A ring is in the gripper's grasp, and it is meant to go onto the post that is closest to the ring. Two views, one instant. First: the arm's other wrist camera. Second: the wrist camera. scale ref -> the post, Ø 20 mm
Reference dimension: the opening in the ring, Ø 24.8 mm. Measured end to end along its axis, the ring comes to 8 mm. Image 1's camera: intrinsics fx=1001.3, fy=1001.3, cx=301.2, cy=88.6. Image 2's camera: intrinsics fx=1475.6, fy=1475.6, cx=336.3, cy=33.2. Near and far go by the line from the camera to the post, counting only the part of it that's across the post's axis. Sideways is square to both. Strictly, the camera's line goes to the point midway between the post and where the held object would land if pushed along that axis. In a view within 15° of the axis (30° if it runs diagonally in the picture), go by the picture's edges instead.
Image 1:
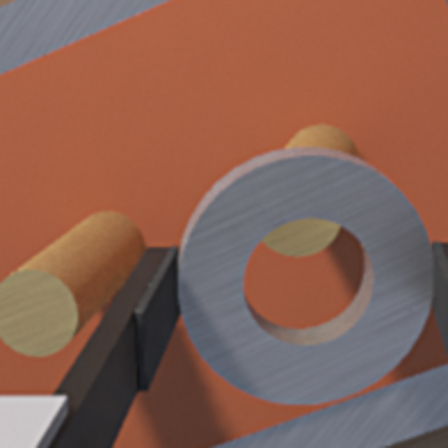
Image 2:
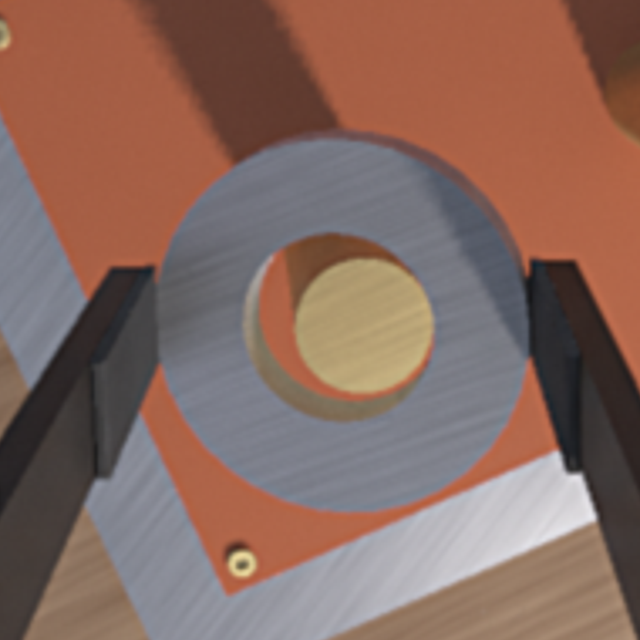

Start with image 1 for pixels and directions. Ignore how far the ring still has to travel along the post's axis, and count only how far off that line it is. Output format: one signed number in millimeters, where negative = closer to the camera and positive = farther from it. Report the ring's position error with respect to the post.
5
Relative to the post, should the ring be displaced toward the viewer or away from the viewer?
Toward the viewer
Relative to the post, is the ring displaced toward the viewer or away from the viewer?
Away from the viewer
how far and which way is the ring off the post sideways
6 mm right
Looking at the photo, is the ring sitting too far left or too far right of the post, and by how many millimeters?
Too far right, 6 mm
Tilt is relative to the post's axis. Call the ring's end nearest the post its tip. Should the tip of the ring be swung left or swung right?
It should be swung right.
